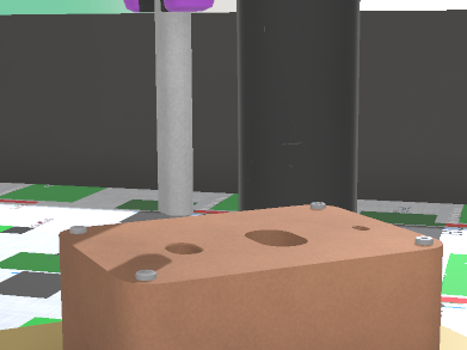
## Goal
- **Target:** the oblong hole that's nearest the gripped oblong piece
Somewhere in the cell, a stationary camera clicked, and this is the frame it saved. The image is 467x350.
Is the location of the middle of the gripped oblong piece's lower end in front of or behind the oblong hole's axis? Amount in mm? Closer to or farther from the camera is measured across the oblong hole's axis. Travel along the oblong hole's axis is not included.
1.5 mm behind
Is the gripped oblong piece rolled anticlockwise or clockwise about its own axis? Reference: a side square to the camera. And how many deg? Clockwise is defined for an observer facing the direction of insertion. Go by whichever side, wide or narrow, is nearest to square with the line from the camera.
25.3° anticlockwise
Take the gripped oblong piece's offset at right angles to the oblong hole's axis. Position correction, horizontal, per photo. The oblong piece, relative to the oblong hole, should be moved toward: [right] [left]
Right
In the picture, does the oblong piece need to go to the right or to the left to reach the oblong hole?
It needs to go to the right.
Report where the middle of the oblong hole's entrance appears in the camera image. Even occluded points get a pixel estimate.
(182, 248)
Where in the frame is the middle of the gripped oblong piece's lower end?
(175, 213)
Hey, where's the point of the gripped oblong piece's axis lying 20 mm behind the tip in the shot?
(174, 129)
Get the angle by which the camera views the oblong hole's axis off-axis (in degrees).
76.5
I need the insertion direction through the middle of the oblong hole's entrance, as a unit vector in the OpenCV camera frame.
[0.01, 0.98, 0.17]
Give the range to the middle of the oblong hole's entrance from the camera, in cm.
22.6 cm
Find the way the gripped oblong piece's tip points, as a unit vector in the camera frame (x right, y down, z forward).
[0.01, 0.98, 0.17]
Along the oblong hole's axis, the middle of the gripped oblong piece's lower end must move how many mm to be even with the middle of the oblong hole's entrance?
8.2 mm
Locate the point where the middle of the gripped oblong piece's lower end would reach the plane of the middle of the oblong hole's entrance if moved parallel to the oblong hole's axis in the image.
(176, 247)
